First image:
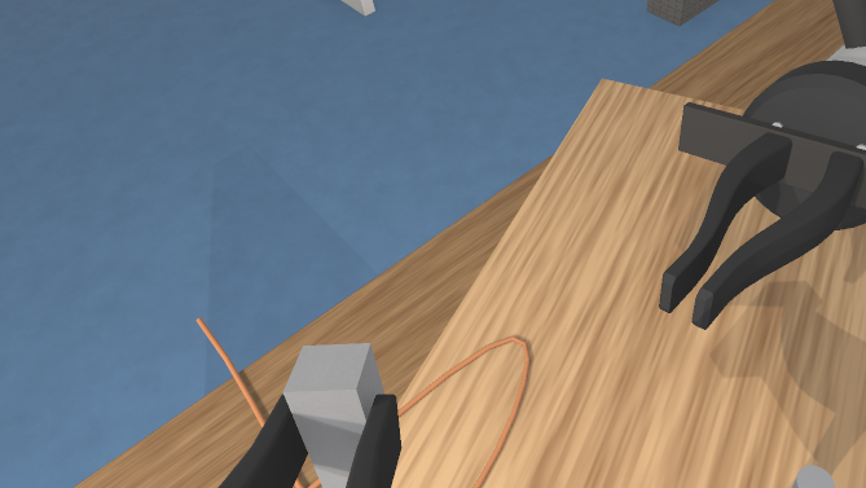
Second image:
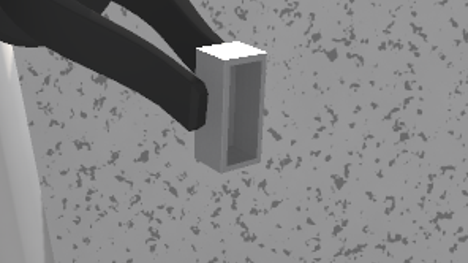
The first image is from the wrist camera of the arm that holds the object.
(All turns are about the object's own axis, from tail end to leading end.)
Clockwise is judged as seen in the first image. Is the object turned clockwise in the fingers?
no
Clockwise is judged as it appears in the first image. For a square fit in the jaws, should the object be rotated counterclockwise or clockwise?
clockwise
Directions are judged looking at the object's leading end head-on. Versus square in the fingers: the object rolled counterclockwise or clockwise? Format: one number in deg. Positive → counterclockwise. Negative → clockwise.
-4
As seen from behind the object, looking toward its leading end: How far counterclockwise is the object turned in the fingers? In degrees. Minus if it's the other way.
4
